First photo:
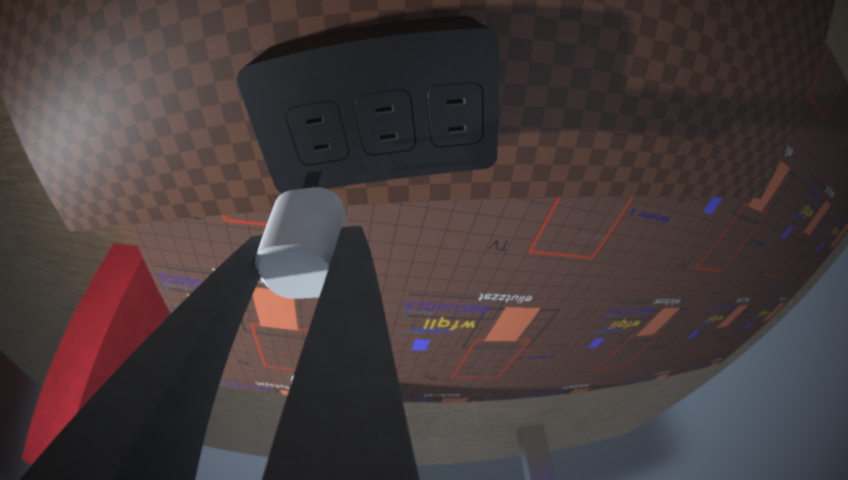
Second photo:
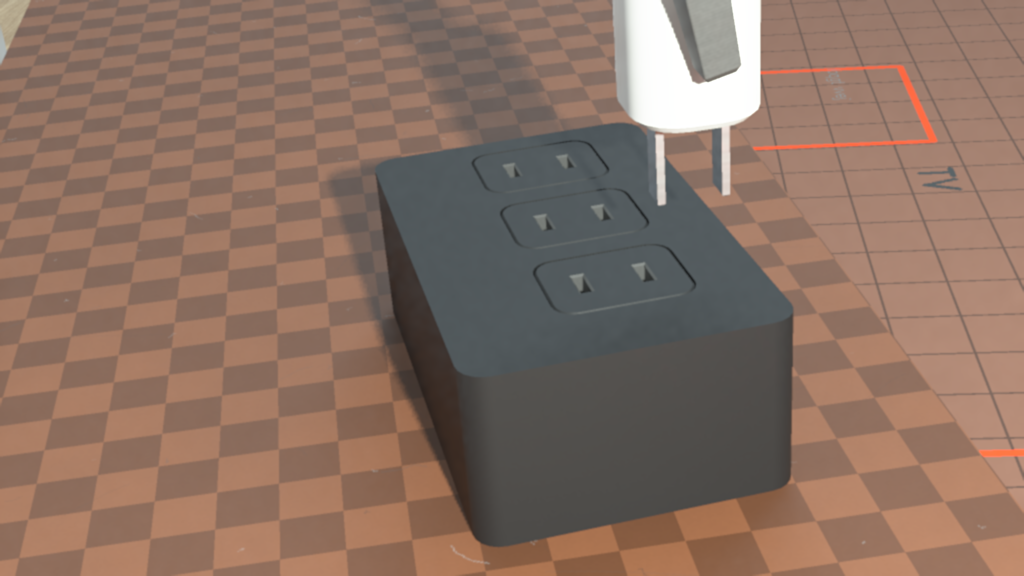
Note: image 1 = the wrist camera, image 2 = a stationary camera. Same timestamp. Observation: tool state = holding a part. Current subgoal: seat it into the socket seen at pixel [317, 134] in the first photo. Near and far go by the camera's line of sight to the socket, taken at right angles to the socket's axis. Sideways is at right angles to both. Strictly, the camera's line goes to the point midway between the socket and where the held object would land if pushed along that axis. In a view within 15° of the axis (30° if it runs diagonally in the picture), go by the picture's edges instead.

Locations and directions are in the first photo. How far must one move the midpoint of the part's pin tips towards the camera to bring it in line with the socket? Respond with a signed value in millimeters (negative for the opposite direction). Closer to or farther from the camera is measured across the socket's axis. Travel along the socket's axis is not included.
14.0
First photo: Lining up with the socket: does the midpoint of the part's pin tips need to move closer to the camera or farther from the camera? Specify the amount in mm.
Closer, 14.0 mm
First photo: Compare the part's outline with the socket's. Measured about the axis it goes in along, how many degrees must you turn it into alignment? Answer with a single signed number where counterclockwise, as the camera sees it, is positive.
+3 degrees
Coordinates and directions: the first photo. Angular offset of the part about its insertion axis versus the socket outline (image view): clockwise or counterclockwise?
clockwise
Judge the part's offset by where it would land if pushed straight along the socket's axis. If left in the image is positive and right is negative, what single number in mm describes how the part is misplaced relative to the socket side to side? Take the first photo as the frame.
-7.0 mm
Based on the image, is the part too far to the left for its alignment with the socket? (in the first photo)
No
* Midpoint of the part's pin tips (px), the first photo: x=318, y=185
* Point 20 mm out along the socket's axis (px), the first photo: x=308, y=158
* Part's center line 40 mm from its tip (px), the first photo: x=301, y=256
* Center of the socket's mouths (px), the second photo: x=613, y=277
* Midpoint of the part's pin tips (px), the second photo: x=689, y=194
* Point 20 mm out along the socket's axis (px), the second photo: x=608, y=184
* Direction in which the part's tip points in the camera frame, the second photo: [0.07, 0.88, 0.47]
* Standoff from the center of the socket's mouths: 15.5 mm
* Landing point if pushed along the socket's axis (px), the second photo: x=690, y=266
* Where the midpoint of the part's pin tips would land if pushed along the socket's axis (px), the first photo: x=324, y=165
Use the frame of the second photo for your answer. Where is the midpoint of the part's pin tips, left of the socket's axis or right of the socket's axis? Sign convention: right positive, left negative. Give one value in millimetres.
15.2
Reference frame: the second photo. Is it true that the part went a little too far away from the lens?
Yes
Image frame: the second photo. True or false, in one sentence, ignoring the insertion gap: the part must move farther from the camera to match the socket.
False, it must not move farther from the camera.
